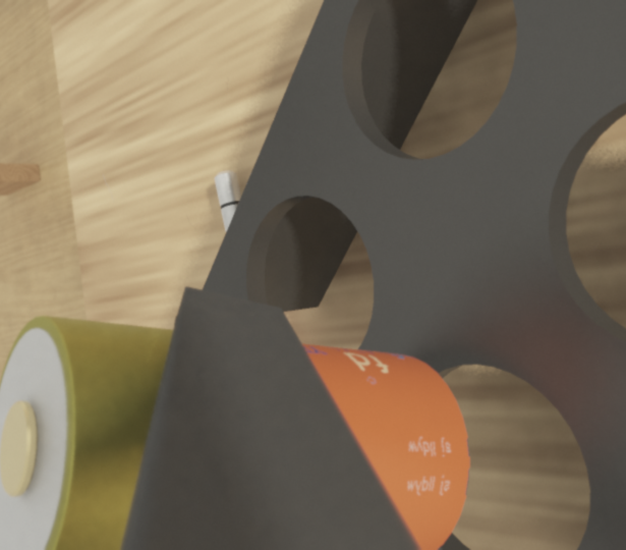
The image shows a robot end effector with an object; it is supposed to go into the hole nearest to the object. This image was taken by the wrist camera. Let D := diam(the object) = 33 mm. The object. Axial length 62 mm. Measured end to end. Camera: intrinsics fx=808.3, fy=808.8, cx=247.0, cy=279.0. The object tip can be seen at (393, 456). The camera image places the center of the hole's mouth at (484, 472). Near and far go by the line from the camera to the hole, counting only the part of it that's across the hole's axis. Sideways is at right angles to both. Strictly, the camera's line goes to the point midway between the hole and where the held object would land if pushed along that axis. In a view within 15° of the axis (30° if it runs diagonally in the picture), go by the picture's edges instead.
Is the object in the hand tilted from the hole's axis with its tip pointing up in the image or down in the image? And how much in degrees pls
Down, 15 deg

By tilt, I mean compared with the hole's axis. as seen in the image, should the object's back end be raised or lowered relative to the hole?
it should be lowered.

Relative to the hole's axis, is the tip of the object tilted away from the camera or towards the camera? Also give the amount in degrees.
Towards, 3 deg

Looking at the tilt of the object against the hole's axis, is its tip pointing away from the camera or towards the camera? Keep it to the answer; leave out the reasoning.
Towards

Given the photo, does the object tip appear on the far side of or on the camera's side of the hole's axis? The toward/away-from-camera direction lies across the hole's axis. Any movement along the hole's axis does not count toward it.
Far side

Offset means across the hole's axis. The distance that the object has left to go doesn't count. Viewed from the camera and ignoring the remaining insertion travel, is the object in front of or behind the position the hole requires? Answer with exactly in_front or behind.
behind
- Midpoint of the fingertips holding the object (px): (191, 425)
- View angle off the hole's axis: 37 deg
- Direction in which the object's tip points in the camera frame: [0.84, 0.13, 0.52]
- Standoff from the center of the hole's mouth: 10.1 mm
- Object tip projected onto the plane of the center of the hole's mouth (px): (431, 443)
